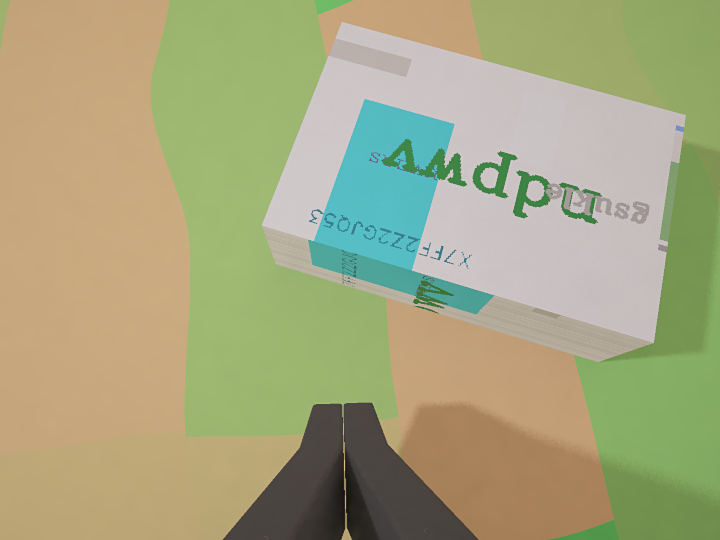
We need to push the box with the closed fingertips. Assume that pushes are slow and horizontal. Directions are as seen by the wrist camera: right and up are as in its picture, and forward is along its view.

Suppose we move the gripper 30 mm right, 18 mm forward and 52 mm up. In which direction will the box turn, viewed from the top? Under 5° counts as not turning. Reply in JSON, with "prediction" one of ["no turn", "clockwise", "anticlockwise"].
{"prediction": "no turn"}

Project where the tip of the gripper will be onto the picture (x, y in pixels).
[453, 234]

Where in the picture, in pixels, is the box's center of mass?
[470, 193]

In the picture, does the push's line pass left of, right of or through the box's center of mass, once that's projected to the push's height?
Through it
